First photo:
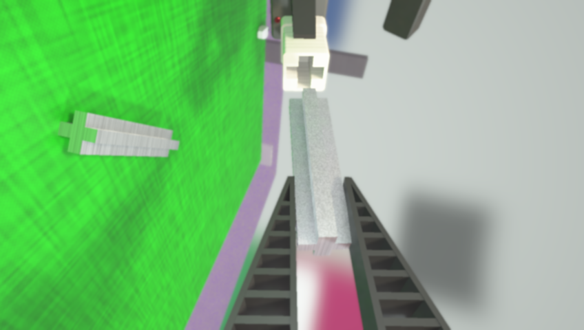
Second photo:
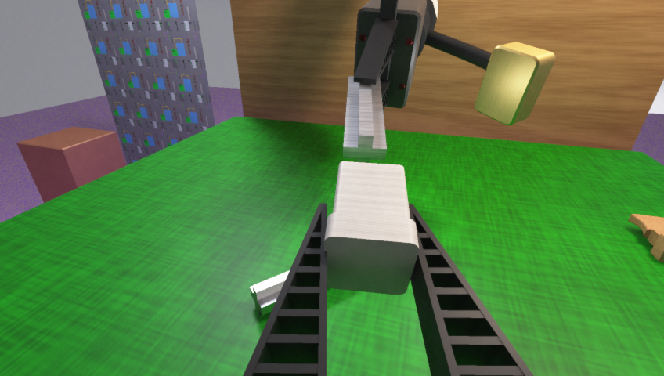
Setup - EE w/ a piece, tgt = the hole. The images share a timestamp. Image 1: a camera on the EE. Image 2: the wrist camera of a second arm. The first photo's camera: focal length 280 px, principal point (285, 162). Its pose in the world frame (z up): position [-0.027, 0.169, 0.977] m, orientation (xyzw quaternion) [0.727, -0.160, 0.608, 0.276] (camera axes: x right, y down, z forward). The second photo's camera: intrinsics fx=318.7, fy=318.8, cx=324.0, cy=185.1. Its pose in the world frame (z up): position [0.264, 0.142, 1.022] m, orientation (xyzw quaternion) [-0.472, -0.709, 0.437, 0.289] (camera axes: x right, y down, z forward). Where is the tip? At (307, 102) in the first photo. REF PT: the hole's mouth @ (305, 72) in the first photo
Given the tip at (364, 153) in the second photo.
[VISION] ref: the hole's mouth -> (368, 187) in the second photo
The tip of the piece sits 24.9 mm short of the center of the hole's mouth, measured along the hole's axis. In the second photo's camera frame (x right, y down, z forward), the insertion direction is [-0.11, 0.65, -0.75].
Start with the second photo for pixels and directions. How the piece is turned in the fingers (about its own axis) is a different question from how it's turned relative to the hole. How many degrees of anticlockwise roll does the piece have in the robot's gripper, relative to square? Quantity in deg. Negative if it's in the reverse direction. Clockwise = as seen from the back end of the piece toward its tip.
0
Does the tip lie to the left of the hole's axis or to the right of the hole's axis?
left
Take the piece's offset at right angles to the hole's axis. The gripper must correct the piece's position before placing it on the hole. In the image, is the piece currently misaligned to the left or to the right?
To the left
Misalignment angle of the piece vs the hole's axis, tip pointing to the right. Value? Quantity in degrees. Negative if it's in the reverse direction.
1
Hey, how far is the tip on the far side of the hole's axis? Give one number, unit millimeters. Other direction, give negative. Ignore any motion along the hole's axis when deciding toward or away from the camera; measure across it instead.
-1
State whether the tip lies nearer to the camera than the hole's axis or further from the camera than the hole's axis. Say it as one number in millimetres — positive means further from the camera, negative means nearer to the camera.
-1
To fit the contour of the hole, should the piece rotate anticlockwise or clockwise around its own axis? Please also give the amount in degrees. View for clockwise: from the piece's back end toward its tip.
0°
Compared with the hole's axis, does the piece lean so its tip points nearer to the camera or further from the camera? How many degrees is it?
1° further
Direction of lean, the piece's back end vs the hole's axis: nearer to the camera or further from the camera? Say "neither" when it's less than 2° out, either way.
neither
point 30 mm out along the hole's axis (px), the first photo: (307, 105)
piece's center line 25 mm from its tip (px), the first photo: (311, 136)
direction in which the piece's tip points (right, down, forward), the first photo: [-0.03, -0.81, 0.59]
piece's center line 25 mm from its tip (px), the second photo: (364, 126)
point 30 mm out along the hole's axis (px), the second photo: (369, 148)
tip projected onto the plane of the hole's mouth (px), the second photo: (363, 186)
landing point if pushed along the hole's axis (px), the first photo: (305, 76)
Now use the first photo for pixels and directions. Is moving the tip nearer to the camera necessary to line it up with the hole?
yes
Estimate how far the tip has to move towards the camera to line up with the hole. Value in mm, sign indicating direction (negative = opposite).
2
